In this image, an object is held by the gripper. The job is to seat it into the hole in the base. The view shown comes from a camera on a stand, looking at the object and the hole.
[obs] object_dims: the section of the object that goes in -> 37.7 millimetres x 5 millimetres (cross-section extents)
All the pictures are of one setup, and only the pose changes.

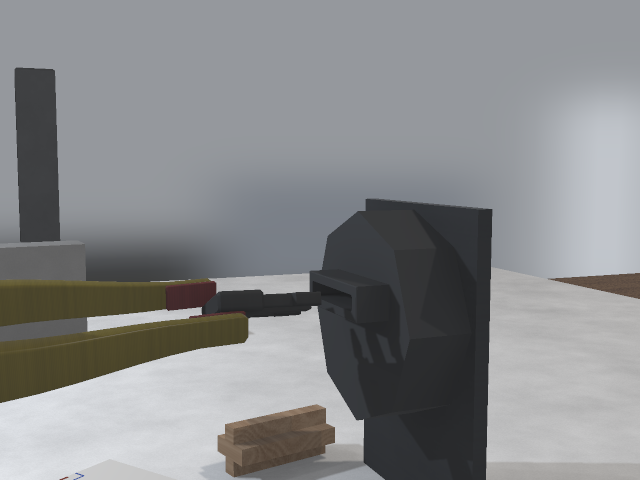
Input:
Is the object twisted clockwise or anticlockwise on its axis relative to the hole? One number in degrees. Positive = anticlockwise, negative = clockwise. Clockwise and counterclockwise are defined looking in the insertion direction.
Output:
18
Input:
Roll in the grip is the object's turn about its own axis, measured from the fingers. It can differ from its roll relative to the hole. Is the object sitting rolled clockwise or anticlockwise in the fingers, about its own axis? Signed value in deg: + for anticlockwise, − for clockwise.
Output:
25
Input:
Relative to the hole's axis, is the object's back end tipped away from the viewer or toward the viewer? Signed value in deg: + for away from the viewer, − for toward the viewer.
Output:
5
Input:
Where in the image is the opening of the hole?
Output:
[330, 295]
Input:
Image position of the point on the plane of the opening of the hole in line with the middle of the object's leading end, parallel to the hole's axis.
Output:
[325, 302]

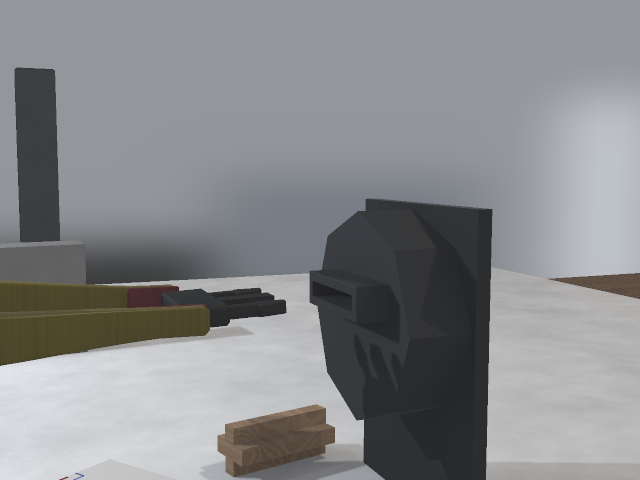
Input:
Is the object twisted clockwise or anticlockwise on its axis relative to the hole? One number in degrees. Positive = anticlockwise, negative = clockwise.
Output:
0
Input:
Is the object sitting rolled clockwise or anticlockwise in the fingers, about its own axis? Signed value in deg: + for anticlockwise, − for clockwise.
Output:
0
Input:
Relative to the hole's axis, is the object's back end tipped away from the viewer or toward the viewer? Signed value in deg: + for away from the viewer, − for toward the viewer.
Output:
1
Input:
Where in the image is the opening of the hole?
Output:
[330, 295]
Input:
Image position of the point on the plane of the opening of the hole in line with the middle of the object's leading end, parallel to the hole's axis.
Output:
[321, 296]

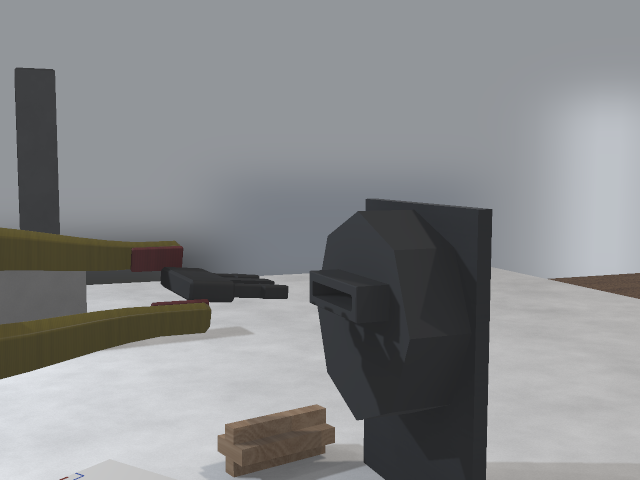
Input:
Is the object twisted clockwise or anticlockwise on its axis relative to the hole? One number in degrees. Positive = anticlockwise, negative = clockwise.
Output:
0
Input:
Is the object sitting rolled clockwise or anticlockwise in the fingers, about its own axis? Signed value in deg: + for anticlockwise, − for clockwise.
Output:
21
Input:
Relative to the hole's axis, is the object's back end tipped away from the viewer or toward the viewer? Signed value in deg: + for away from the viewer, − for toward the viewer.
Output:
-4
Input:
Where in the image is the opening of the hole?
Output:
[330, 295]
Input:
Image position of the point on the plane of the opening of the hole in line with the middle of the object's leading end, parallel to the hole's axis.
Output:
[316, 283]

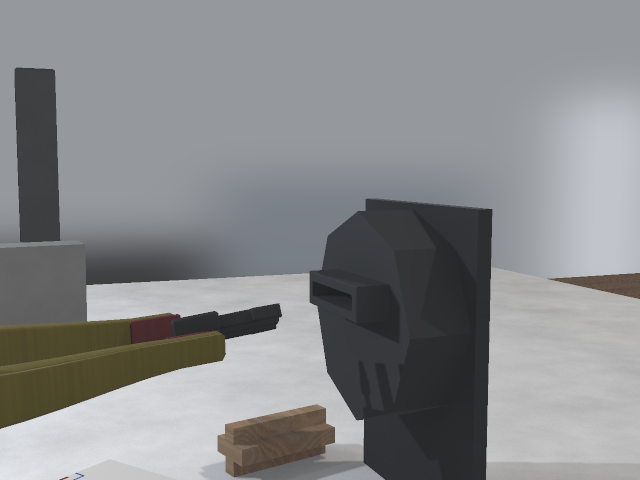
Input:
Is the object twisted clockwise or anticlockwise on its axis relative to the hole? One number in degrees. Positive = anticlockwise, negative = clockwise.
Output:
22
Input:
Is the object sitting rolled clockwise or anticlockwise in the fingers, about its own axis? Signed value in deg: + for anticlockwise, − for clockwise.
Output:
25
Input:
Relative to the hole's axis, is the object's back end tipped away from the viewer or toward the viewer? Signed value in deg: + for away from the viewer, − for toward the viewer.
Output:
13
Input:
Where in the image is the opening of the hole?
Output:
[330, 295]
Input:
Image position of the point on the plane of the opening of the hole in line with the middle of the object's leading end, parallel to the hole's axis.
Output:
[326, 312]

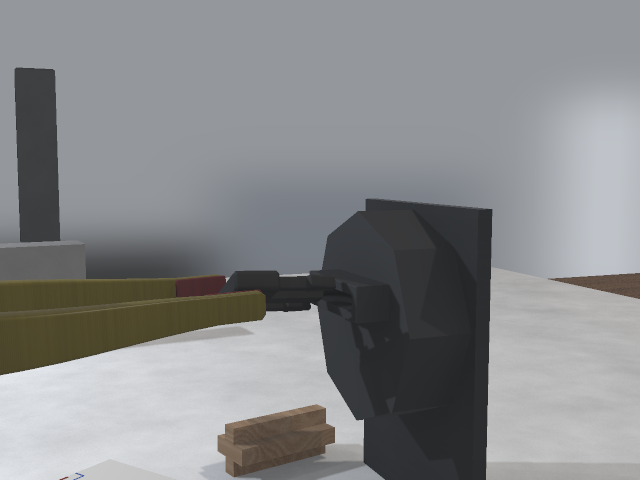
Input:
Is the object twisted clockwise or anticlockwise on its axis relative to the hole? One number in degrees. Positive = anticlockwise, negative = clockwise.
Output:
25
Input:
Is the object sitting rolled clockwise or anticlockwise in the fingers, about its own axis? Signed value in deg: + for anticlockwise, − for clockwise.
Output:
24
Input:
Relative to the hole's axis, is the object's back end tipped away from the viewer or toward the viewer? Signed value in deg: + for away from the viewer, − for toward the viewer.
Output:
2
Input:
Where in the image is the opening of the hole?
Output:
[330, 295]
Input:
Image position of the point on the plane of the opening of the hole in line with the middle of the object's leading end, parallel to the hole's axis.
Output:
[327, 293]

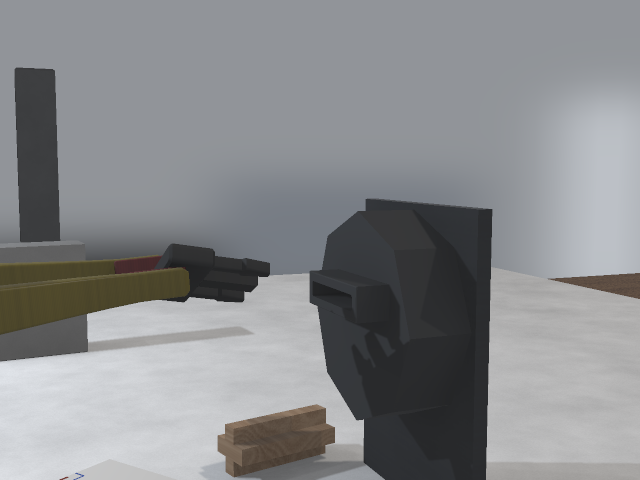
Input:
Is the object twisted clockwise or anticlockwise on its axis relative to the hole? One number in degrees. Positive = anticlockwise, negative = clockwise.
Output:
29
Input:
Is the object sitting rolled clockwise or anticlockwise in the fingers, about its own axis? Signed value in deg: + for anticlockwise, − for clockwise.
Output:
28
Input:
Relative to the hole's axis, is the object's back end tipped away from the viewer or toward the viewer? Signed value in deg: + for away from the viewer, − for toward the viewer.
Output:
-1
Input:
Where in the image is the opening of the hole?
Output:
[330, 295]
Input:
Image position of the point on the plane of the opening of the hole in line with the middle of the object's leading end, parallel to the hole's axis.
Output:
[315, 279]

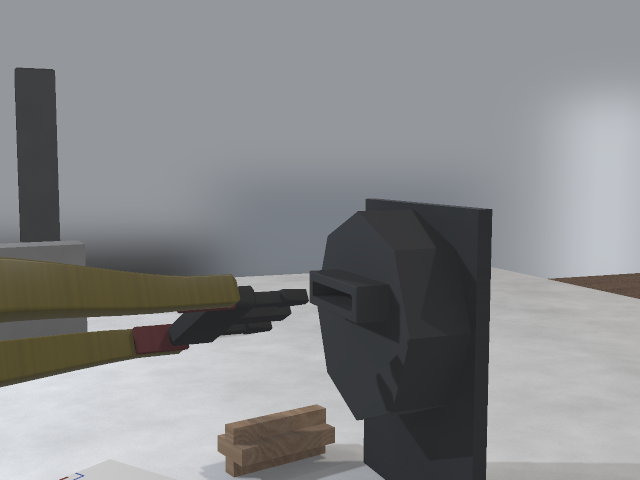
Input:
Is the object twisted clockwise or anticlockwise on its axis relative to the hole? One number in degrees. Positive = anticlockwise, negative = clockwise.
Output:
29
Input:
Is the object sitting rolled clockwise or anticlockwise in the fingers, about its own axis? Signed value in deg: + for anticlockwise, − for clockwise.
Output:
0
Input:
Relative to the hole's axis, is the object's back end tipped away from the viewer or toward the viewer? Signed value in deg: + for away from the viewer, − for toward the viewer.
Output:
-10
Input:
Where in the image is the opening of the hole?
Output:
[330, 295]
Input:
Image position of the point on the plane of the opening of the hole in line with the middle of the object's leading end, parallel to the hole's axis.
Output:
[336, 307]
